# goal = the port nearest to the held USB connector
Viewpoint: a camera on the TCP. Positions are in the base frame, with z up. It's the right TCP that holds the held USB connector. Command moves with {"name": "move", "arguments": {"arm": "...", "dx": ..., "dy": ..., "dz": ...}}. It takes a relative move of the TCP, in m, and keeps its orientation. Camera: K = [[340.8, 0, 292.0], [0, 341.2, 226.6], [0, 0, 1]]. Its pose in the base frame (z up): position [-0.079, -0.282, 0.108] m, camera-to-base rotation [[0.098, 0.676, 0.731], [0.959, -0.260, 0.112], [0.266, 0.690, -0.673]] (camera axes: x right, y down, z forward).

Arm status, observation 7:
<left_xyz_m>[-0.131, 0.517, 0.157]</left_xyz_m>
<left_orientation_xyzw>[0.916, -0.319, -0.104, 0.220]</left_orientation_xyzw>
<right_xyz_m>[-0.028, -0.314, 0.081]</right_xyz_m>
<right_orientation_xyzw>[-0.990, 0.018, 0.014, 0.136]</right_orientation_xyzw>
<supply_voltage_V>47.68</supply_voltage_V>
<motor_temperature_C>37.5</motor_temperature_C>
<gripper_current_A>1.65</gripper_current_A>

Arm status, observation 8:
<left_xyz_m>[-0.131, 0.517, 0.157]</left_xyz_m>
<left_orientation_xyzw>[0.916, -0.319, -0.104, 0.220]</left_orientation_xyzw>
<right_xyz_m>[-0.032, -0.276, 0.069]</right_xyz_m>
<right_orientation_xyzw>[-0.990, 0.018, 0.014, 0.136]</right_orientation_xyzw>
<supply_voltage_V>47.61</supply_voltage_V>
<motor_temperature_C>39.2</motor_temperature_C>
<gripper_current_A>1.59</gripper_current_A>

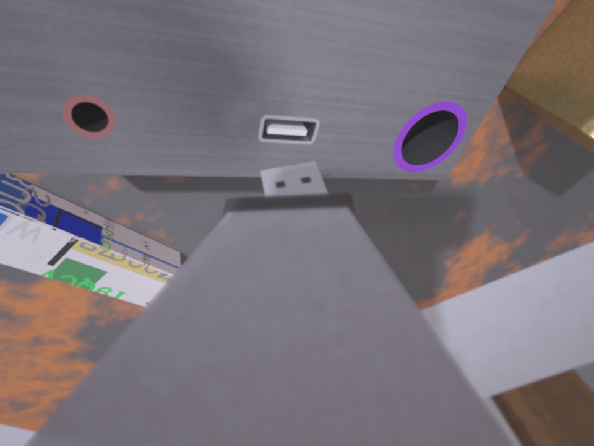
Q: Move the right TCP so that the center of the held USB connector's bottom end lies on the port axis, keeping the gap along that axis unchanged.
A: {"name": "move", "arguments": {"arm": "right", "dx": -0.003, "dy": 0.004, "dz": 0.000}}
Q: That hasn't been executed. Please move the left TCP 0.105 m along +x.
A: {"name": "move", "arguments": {"arm": "left", "dx": 0.105, "dy": 0.000, "dz": 0.000}}
